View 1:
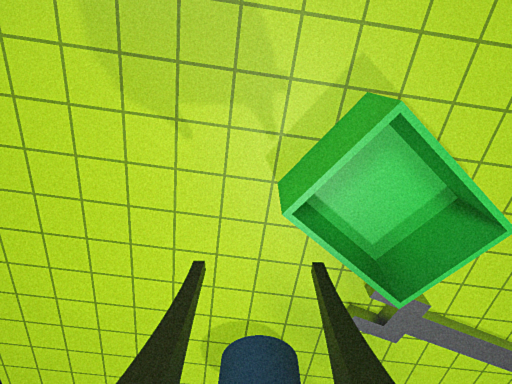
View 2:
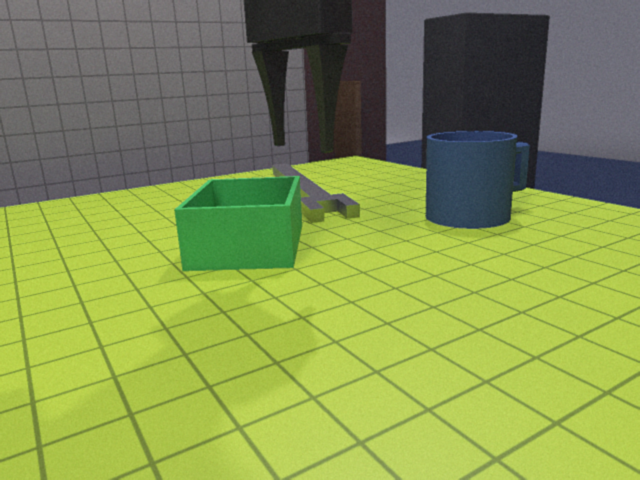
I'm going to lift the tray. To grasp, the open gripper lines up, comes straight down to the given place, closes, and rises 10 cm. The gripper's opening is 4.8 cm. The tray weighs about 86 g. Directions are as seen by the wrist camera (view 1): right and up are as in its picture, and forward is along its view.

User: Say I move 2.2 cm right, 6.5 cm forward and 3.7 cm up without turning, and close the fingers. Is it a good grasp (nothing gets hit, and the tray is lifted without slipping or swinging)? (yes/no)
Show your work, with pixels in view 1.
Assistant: Open fingertips: [255, 185] and [325, 186]
Their height above the table: 1.4 cm
Way in: clear.
The fingers overlap it by 3.4 cm from their tips.
Width at the pads: 1.2 cm
Once gripped, the pads press on it about 15° from head-on.
Weight: about 86 g
Center of mass: [380, 200], 6.4 cm horizontally from the middle of where it's gripped
The pads can hold that.
Answer: yes
